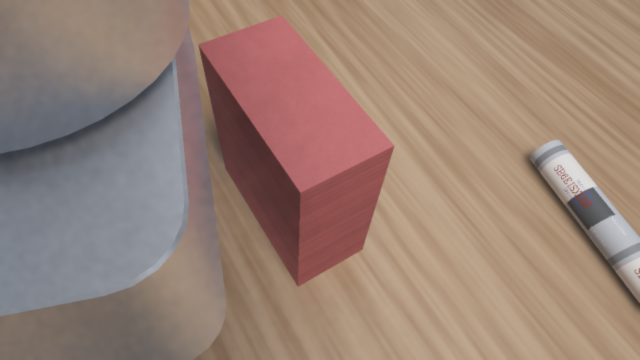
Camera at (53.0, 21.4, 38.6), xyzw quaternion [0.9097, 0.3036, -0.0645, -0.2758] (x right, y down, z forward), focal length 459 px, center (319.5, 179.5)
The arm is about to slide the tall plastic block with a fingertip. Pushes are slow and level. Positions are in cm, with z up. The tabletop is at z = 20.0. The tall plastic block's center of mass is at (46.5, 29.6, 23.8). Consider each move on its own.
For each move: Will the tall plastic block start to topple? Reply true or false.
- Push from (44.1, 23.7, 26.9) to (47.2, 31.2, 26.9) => true
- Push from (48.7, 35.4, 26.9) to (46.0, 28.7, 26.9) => true
